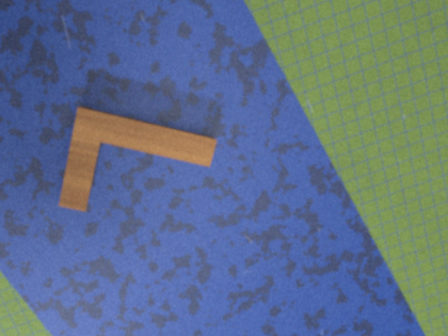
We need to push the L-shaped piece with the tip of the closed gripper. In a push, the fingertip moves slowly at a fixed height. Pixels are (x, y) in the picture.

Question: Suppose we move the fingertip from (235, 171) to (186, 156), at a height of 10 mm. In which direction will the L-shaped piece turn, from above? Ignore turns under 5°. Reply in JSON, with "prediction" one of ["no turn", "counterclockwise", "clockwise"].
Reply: {"prediction": "no turn"}
